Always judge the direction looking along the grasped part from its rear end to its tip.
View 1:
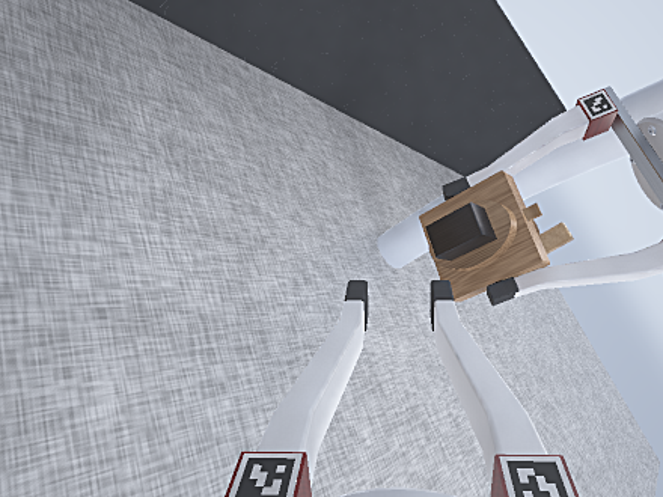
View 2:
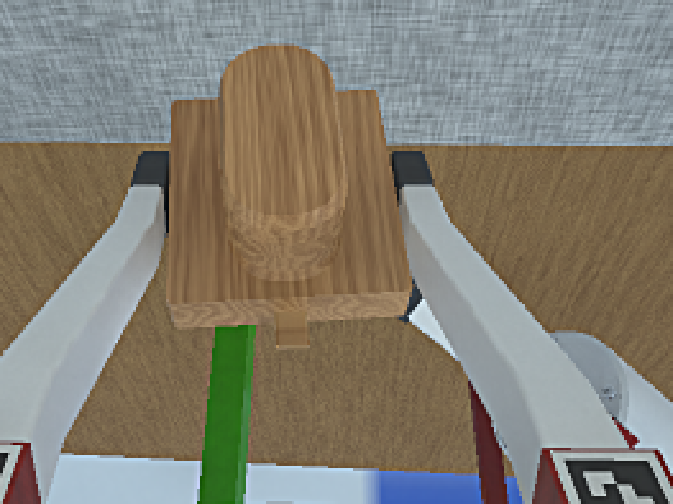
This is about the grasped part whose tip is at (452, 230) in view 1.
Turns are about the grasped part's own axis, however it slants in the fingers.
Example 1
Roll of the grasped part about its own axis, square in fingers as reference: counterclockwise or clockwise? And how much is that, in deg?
3.5° counterclockwise
